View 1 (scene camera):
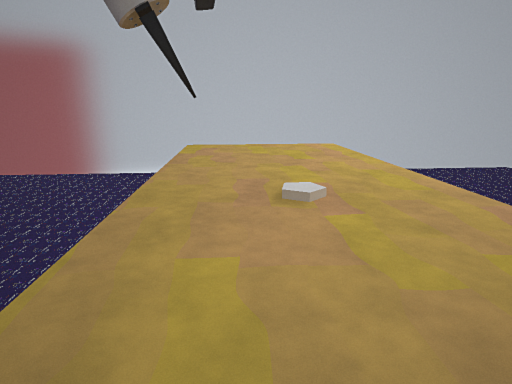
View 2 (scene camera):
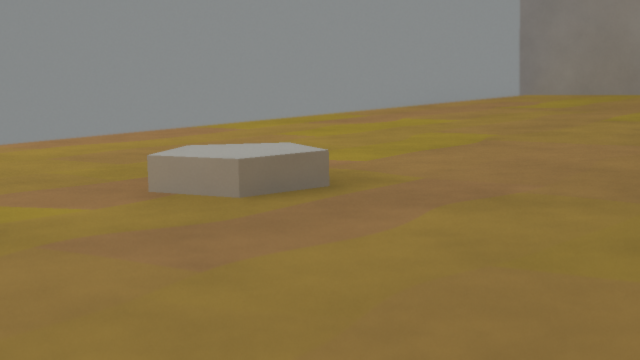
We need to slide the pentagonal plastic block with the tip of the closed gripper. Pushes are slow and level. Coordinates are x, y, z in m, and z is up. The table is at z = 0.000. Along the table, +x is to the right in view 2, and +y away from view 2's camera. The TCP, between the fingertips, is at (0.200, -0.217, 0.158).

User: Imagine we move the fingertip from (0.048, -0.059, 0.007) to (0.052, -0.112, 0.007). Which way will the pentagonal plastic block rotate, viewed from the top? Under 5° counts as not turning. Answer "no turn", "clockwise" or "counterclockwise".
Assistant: no turn
